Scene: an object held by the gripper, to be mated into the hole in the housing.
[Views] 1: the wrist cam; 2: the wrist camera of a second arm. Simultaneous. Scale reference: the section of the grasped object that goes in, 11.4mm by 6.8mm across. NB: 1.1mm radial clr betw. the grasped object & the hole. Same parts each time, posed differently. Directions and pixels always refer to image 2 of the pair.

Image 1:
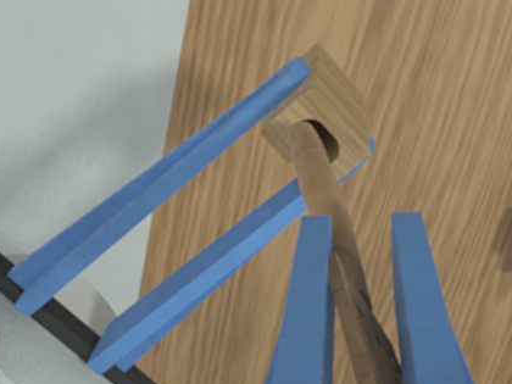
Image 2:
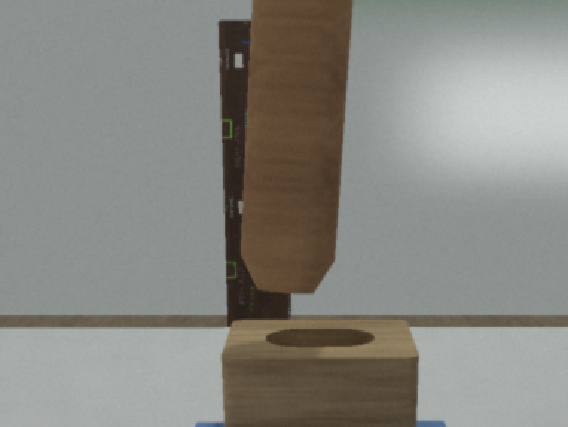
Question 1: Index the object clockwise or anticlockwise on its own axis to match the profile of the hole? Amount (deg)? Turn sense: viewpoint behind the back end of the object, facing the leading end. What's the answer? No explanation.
Anticlockwise, 12°
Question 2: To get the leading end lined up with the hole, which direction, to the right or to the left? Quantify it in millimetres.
Right, 4 mm
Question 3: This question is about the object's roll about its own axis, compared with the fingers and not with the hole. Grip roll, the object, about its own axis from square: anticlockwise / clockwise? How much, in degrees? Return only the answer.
Anticlockwise, 26°
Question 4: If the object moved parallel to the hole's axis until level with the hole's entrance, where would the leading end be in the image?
[286, 337]
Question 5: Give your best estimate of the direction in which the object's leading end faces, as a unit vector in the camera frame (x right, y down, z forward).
[-0.07, 0.97, 0.25]

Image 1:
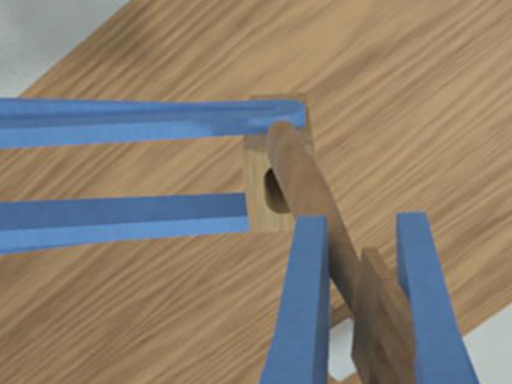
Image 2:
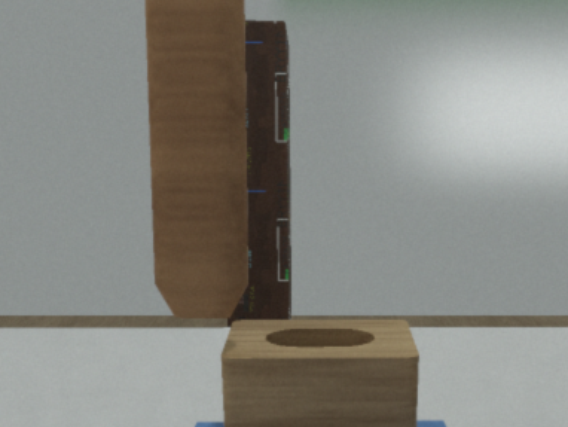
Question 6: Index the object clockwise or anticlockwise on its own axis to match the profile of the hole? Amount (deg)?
Anticlockwise, 8°
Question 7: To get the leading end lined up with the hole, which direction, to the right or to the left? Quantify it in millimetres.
Right, 14 mm
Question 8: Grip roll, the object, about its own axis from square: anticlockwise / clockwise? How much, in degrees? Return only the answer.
Clockwise, 8°
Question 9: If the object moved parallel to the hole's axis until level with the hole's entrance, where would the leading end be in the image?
[203, 336]
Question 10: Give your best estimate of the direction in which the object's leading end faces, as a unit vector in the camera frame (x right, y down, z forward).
[-0.01, 0.98, 0.22]

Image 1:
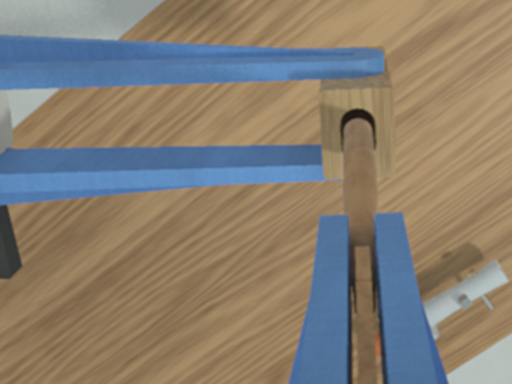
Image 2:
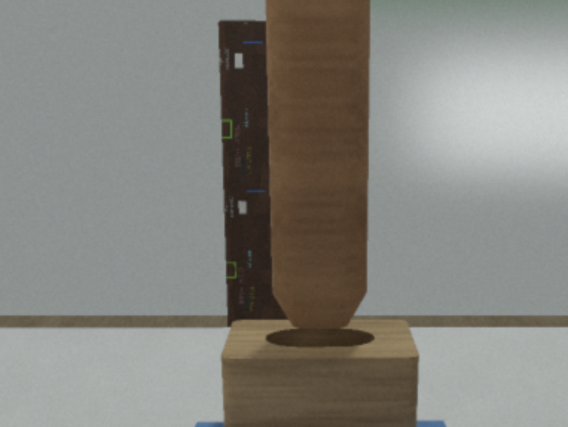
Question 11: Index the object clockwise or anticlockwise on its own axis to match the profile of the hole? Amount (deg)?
0°
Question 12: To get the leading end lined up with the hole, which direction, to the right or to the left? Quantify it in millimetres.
0 mm
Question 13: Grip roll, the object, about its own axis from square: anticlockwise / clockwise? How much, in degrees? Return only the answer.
0°
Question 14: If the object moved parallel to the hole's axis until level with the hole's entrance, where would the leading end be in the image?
[320, 337]
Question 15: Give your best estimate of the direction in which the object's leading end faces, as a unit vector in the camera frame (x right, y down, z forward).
[0.00, 0.93, 0.36]

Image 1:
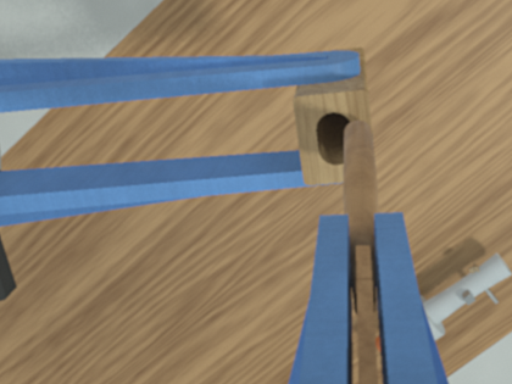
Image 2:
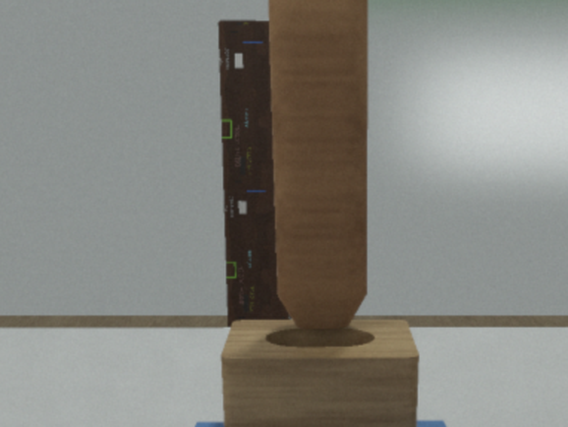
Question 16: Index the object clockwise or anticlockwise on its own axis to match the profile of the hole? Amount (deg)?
Anticlockwise, 4°
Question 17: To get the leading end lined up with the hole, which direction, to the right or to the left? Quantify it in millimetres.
0 mm
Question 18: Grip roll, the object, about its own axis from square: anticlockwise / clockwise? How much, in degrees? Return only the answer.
Clockwise, 1°
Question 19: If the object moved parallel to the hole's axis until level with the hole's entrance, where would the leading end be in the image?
[322, 326]
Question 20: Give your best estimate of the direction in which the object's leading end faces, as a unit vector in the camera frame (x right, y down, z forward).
[0.01, 0.93, 0.36]

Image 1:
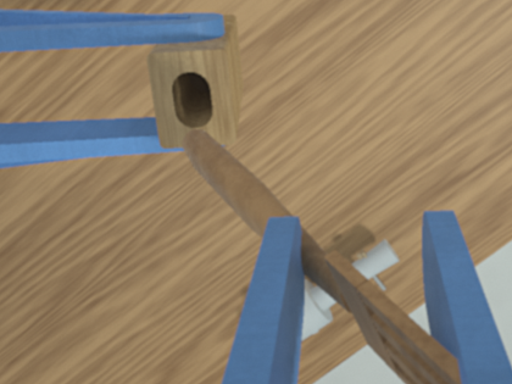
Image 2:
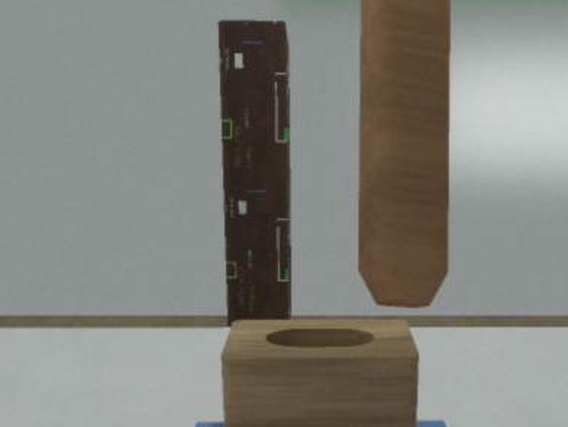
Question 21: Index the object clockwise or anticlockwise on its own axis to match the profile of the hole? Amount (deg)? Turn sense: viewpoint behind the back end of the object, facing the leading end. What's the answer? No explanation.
Clockwise, 21°
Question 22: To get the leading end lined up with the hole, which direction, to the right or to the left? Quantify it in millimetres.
Left, 10 mm
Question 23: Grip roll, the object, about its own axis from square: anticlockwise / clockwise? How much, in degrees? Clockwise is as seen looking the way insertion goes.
Anticlockwise, 21°
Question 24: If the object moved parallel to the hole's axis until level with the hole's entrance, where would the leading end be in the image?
[402, 337]
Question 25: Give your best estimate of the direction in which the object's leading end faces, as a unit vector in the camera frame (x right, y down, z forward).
[-0.01, 1.00, 0.00]
